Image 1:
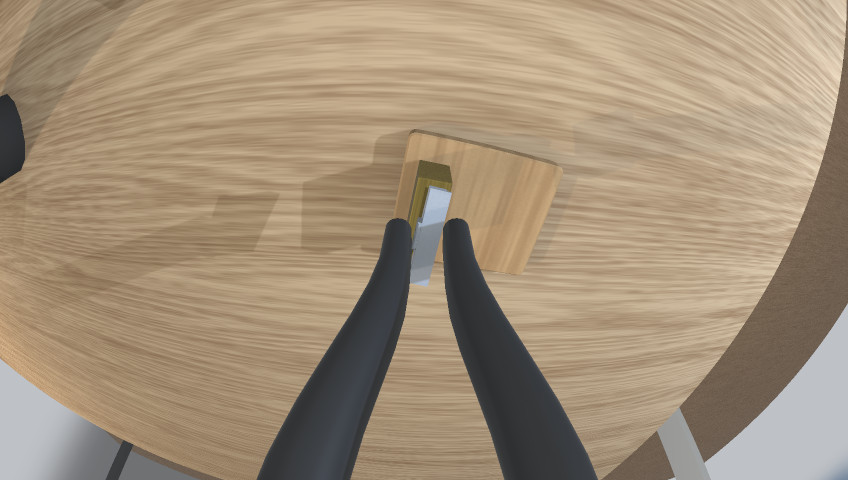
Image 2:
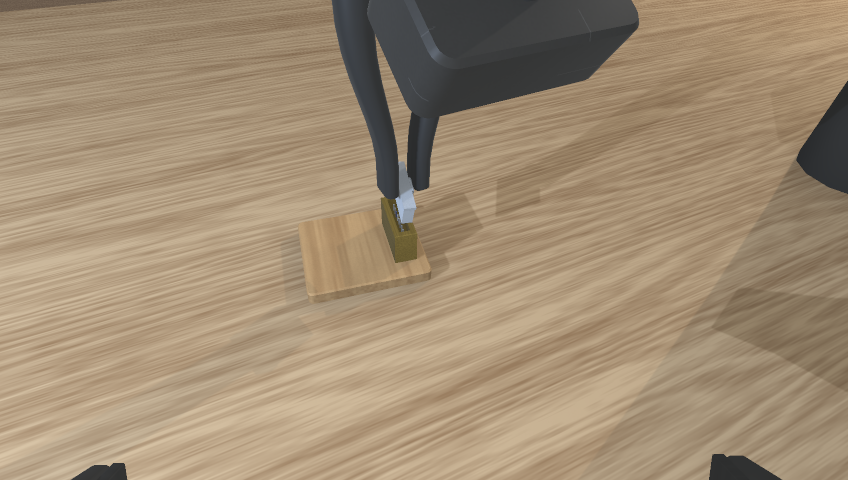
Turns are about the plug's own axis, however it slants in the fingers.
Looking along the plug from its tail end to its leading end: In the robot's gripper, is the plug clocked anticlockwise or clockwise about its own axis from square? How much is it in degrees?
Clockwise, 14°

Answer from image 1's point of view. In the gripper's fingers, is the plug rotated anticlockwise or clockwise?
Clockwise

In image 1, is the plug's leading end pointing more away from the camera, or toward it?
Away

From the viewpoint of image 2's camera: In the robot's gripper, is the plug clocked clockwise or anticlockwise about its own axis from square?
Clockwise

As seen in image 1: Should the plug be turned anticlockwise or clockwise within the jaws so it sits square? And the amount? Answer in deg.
Anticlockwise, 14°
